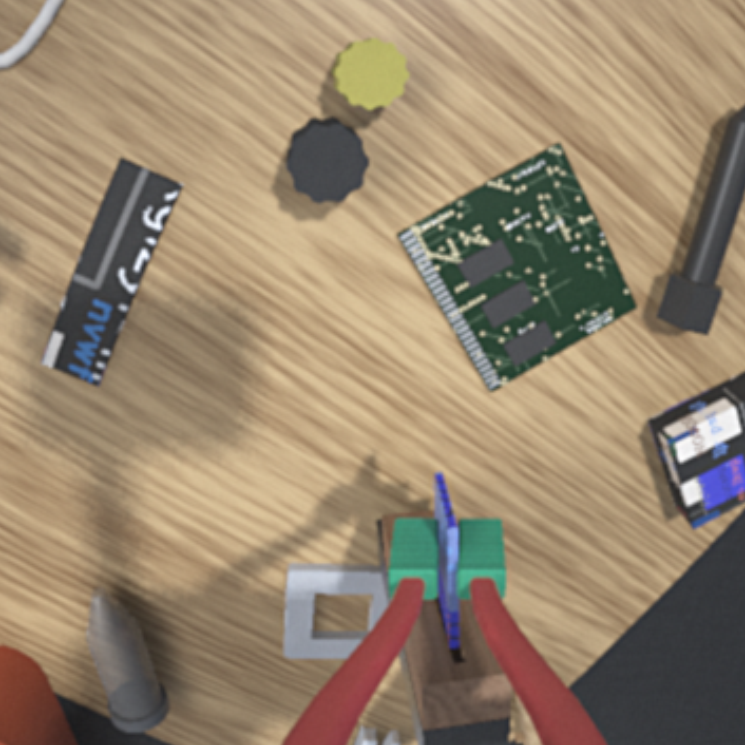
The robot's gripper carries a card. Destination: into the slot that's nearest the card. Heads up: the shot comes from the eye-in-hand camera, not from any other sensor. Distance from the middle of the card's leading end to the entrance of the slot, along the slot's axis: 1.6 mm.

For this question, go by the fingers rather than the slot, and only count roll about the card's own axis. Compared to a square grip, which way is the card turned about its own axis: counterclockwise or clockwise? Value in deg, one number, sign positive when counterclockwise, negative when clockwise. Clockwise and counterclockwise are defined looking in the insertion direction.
8.4

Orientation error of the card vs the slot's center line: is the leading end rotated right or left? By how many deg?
0.5° right

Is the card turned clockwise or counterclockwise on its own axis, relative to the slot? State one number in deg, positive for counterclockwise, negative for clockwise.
-3.1

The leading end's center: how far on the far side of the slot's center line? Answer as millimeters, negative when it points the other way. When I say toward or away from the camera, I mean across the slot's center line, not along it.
3

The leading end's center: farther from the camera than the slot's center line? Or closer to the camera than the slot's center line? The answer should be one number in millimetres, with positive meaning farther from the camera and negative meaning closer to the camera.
3
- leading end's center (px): (447, 614)
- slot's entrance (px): (449, 627)
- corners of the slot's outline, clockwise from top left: (434, 596), (444, 595), (465, 661), (454, 663)
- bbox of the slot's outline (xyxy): [434, 595, 465, 663]
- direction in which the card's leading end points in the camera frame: [0.01, 0.89, 0.46]
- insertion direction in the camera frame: [0.00, 0.88, 0.47]
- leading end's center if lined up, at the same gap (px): (449, 622)
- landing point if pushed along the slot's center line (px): (447, 619)
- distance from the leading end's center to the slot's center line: 3 mm
